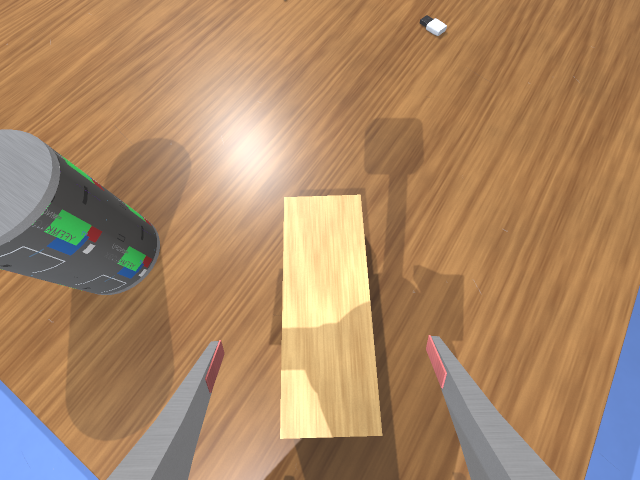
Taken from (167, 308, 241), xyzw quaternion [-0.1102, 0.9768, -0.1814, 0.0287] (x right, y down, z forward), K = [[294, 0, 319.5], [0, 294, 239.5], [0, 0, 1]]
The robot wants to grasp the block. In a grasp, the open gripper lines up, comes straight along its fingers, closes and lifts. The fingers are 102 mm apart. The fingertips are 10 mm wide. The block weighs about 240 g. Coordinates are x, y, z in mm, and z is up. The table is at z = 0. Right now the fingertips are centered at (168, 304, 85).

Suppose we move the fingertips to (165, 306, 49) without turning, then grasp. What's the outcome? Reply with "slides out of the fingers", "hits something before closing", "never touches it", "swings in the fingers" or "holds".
never touches it
